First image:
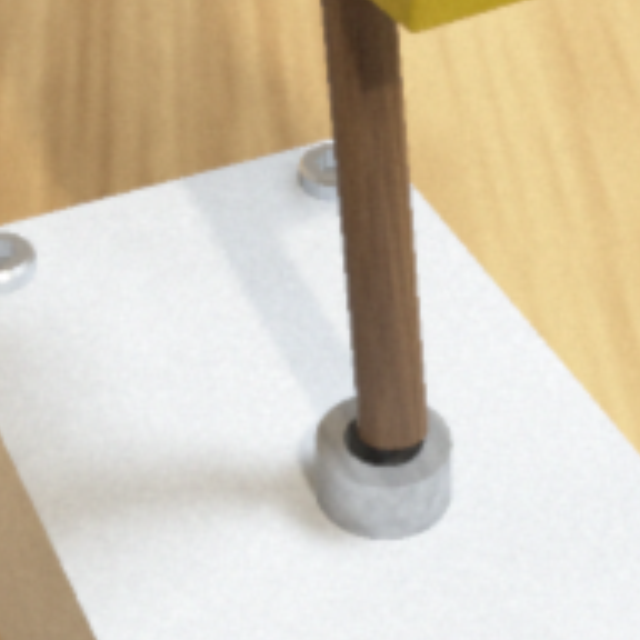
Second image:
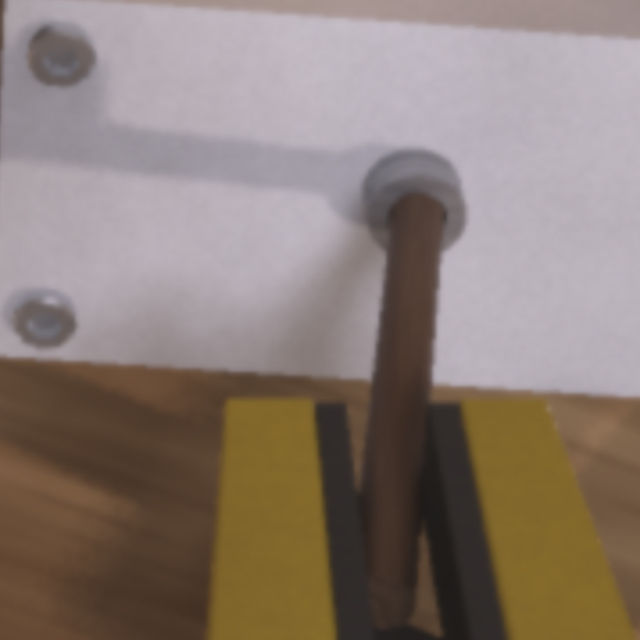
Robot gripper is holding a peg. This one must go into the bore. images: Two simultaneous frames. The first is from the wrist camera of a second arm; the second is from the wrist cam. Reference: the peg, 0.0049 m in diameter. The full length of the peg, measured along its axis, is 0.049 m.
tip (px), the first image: (393,428)
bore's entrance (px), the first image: (383,438)
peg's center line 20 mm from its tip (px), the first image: (372,166)
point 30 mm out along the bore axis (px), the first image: (388,70)
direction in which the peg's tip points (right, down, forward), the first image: [0.10, 0.95, 0.31]
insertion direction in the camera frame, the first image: [0.03, 0.89, 0.45]
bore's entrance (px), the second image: (417,218)
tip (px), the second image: (417,214)
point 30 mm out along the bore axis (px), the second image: (460,435)
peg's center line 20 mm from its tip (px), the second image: (405,347)
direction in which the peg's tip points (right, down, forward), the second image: [0.17, -0.40, 0.90]
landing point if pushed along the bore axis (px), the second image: (417,211)
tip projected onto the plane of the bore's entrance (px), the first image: (393,434)
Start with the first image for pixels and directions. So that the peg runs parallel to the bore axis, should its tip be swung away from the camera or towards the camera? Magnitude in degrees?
8 deg away
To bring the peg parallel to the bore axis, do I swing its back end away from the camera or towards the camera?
towards
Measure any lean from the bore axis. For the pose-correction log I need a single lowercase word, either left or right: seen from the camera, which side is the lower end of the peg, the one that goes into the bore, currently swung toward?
right
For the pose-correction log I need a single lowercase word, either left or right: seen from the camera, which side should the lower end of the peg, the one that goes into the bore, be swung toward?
left
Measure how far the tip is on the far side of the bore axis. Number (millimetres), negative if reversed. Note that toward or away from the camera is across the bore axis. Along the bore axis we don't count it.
0.4
